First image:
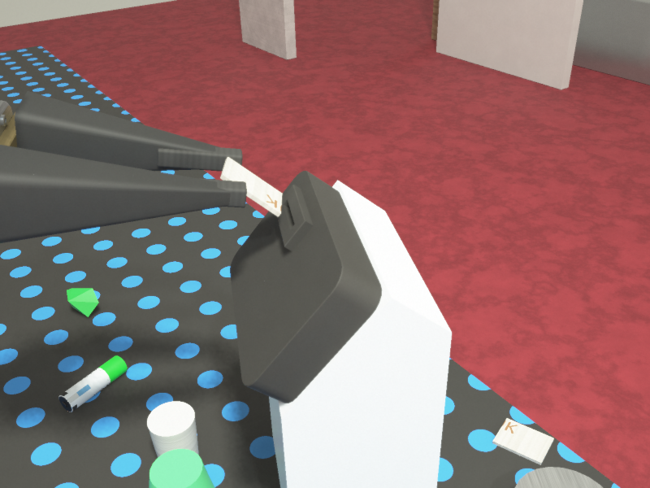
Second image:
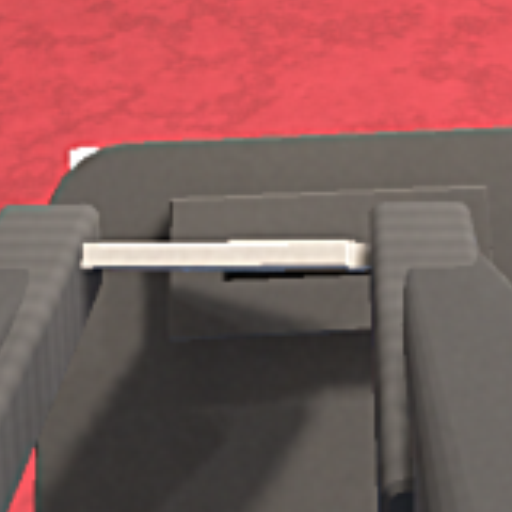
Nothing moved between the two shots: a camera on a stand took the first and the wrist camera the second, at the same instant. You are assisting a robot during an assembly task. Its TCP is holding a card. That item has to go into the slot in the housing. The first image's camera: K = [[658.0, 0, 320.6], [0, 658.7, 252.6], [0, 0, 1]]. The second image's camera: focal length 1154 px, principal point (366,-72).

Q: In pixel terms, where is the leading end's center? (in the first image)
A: (280,204)
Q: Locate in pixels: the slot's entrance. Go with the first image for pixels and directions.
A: (288,214)
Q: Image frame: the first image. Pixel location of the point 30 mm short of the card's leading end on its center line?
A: (227,169)
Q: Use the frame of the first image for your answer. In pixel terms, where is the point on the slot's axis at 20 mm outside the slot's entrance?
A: (254,193)
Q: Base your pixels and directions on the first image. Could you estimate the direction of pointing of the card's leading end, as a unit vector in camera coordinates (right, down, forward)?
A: [0.80, 0.53, 0.30]
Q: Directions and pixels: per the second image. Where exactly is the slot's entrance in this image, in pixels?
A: (331,261)
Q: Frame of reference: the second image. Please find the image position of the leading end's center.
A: (289,260)
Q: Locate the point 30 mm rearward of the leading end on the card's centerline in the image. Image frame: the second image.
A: (217,255)
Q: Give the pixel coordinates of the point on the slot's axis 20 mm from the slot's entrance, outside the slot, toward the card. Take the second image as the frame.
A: (327,255)
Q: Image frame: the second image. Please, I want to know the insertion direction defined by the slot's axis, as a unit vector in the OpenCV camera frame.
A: [-0.01, 0.30, 0.95]
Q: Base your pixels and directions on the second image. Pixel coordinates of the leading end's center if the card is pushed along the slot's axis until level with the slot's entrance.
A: (291,261)
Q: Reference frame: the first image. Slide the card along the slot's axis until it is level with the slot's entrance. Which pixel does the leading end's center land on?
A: (287,209)
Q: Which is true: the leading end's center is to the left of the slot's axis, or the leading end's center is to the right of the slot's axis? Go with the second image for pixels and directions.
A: Left
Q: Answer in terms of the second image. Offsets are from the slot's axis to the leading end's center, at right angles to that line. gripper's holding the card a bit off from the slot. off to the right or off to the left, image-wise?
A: to the left
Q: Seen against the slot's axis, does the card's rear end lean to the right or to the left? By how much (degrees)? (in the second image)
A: Left, 9°
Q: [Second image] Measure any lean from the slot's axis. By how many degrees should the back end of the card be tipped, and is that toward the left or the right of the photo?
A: 9°, toward the right.
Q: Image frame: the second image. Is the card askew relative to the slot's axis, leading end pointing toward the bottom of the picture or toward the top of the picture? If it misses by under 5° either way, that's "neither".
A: neither
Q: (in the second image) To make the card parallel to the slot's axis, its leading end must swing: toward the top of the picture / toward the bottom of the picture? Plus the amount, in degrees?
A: Down, 1°
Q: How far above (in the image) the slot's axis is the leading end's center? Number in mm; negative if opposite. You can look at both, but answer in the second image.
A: 0
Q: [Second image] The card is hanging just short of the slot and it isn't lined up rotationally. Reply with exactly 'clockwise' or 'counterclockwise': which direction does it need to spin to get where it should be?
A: counterclockwise
